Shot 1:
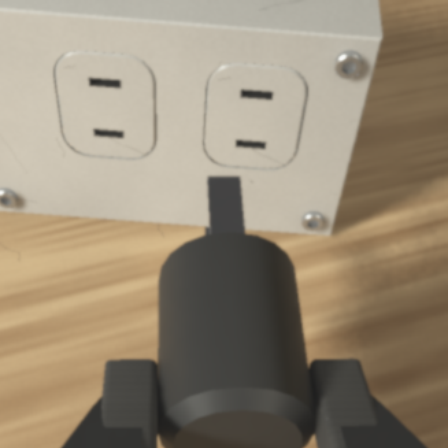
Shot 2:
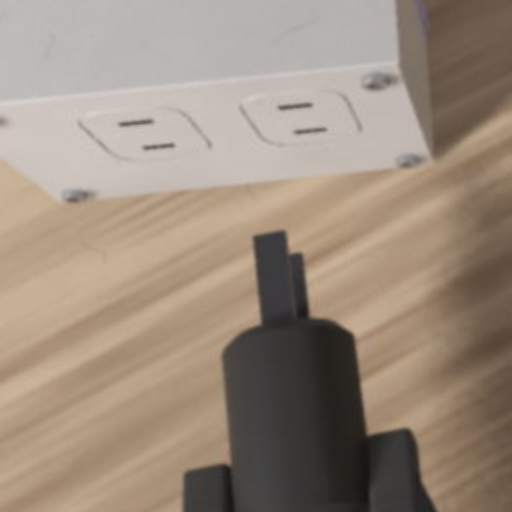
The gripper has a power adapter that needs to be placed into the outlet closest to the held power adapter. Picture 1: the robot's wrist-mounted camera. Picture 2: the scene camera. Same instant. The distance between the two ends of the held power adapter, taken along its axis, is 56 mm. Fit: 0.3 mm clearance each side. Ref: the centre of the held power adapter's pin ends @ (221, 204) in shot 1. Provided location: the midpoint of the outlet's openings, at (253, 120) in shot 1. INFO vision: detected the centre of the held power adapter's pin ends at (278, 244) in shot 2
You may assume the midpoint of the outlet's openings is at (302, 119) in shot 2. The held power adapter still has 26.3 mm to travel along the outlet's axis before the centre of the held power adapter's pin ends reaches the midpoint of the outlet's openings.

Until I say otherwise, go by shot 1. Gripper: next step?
Swing the power adapter's back end 5.0° left and 2.9° to the far side, pivoting on its tip. Move the power adapter 6 mm right. Then push it straight in.
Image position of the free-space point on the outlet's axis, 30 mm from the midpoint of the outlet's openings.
(250, 219)
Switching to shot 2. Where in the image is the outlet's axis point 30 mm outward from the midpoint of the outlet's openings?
(308, 259)
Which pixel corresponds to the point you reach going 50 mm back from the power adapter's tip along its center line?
(305, 497)
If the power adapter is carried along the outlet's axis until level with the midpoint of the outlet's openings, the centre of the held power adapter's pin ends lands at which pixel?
(274, 121)
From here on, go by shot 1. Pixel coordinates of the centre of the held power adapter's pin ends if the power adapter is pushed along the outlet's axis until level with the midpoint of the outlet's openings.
(227, 118)
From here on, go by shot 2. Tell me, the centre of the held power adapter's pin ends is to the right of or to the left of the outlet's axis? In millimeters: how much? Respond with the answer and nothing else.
left, 6 mm
